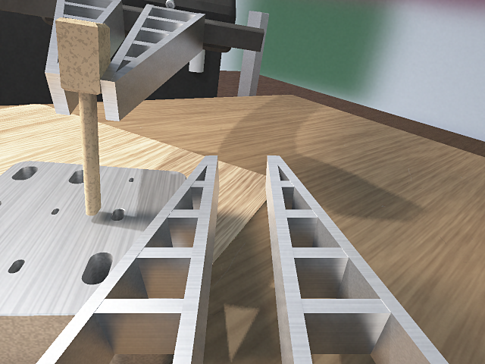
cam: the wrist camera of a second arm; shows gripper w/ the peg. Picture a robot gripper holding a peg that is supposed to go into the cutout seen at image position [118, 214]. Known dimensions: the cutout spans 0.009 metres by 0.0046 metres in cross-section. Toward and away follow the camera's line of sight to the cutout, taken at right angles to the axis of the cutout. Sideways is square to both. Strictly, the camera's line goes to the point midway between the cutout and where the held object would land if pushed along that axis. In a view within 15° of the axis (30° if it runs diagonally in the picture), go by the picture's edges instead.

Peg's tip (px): (93, 210)
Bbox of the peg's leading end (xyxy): [86, 205, 100, 215]
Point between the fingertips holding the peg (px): (84, 98)
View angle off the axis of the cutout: 56.8°
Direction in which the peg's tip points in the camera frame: [-0.15, 0.90, 0.41]
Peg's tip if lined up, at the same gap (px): (118, 208)
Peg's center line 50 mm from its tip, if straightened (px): (84, 83)
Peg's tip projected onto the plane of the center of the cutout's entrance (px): (94, 216)
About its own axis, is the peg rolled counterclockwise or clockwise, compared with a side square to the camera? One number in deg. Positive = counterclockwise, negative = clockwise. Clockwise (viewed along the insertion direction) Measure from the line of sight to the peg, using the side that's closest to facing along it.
-19.6
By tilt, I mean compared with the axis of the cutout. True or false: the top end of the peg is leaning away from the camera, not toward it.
True
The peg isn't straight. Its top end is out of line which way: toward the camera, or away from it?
away
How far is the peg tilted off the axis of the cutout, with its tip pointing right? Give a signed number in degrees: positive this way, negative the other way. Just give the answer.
-1.0
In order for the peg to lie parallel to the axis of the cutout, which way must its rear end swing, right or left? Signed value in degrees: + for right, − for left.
-1.0
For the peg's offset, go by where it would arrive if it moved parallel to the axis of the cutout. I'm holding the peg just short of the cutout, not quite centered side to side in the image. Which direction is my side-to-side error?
Leftward.
